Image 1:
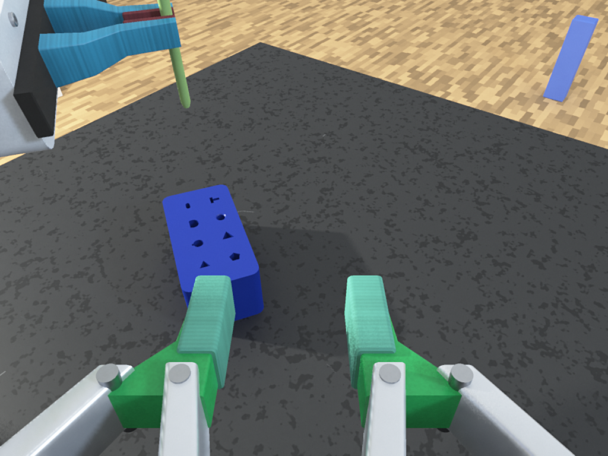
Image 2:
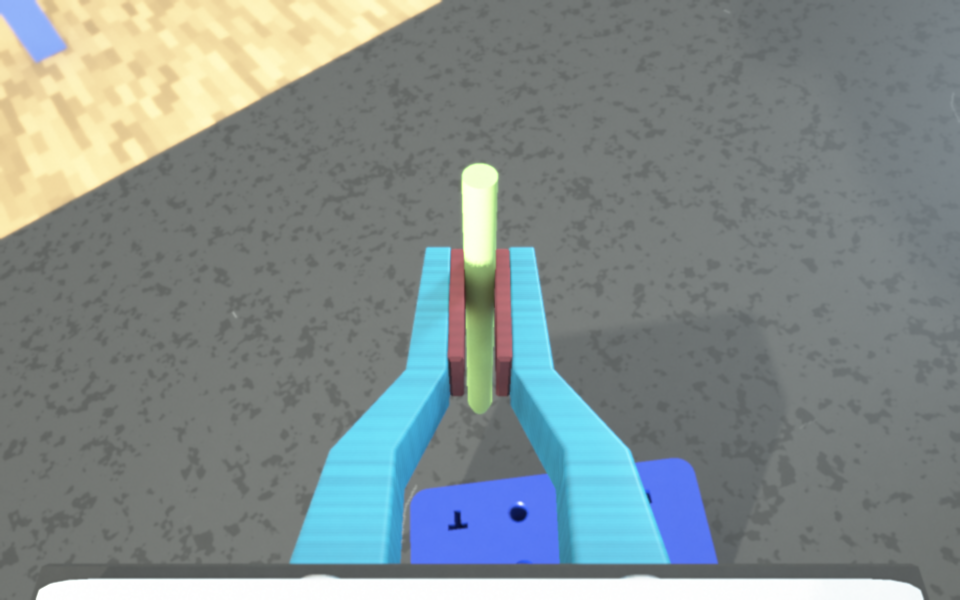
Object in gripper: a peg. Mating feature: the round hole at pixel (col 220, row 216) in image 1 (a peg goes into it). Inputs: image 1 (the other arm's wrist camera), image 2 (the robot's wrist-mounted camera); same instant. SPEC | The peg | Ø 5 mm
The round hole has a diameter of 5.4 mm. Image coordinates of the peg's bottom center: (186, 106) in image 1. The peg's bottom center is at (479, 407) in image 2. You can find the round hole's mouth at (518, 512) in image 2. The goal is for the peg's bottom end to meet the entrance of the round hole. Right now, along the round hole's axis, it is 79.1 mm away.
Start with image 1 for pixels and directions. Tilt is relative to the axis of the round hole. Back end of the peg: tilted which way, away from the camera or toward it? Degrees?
Toward the camera, 8°

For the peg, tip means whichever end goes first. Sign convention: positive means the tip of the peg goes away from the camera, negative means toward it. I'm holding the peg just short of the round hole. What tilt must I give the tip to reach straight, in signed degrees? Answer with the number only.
-8

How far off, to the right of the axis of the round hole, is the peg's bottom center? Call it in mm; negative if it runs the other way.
-7

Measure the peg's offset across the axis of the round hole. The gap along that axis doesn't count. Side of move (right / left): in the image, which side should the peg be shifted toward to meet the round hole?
Right
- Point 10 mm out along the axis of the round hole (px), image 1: (218, 205)
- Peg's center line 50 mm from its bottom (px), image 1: (165, 9)
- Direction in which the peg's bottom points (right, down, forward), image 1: [-0.02, 0.62, 0.78]
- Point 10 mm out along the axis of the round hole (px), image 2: (514, 499)
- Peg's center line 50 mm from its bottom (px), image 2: (479, 258)
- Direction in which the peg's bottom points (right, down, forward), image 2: [0.00, 0.59, 0.81]
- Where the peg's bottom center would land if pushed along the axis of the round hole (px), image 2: (518, 534)
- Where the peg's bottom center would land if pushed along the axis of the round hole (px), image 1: (210, 218)
